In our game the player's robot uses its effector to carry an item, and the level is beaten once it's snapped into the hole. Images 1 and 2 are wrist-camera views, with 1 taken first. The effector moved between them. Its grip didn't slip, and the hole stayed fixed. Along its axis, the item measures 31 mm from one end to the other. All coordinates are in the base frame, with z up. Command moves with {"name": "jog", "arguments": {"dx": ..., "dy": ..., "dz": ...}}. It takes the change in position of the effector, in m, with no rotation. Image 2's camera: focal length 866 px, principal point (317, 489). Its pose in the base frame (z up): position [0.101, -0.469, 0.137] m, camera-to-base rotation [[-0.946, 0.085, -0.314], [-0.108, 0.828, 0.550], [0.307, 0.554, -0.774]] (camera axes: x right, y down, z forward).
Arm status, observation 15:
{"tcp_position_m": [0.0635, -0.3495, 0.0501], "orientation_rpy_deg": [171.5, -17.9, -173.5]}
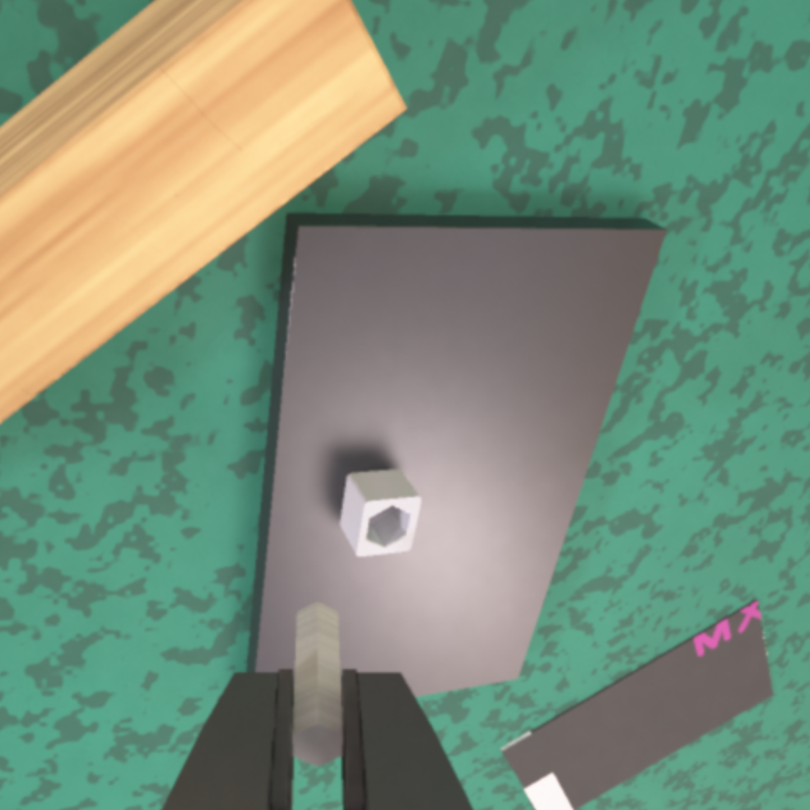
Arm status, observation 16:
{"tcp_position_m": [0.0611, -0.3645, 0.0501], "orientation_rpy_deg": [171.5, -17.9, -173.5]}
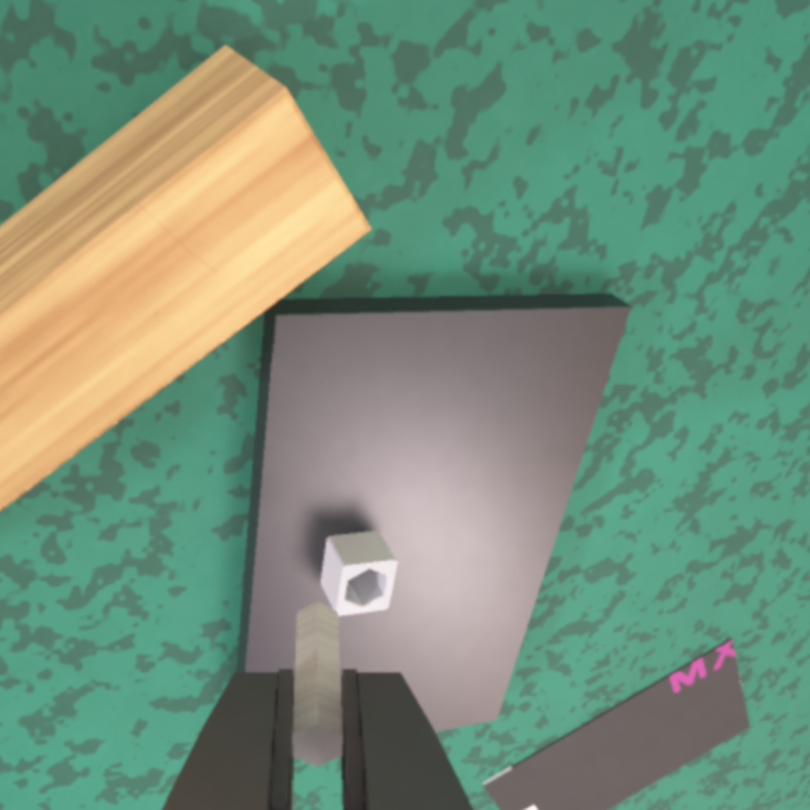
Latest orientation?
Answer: [171.5, -17.9, -173.5]
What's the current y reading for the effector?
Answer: -0.3645 m
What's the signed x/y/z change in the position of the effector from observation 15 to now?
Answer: [-0.0024, -0.0150, 0.0000]
